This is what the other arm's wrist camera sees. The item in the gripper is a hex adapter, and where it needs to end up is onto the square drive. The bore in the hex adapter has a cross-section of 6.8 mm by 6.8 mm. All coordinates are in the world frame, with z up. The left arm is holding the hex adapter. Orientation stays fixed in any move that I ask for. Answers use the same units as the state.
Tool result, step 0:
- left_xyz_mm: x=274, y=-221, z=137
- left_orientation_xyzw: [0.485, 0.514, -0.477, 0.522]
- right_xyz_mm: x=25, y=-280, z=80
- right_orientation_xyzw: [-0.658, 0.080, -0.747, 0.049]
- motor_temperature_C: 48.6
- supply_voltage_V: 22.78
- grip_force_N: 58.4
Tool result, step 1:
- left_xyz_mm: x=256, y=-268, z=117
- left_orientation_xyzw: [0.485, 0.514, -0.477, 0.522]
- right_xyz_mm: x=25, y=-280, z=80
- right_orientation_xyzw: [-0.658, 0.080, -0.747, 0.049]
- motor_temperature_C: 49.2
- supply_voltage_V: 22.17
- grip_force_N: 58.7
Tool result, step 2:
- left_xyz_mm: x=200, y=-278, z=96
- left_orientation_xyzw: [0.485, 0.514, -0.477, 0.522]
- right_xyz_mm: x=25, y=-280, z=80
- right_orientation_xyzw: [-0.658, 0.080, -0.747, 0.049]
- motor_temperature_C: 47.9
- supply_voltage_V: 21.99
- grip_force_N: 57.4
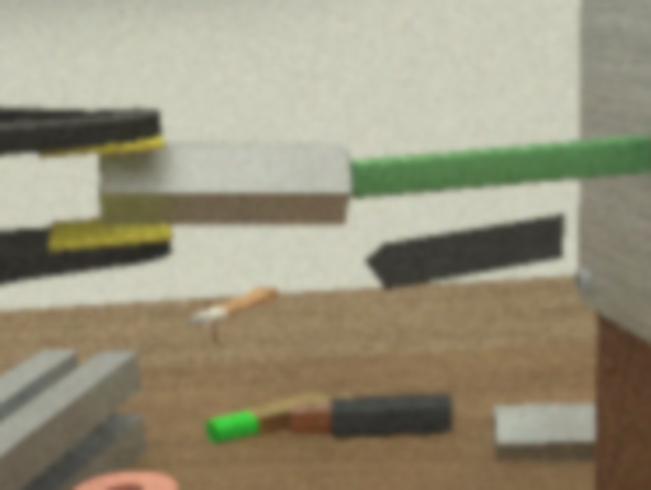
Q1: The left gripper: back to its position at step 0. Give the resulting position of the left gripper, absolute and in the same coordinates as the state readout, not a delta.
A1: x=274, y=-221, z=137
